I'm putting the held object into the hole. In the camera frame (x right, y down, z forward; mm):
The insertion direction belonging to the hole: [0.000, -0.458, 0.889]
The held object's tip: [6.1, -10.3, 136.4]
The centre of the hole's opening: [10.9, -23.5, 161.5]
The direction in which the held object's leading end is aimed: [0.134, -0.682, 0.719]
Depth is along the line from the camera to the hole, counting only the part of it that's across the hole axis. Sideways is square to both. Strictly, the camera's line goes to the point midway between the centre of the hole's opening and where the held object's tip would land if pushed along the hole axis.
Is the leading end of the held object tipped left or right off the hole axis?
Right
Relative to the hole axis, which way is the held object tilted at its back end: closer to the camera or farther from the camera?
Farther
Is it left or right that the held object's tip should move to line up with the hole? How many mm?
4.8 mm right
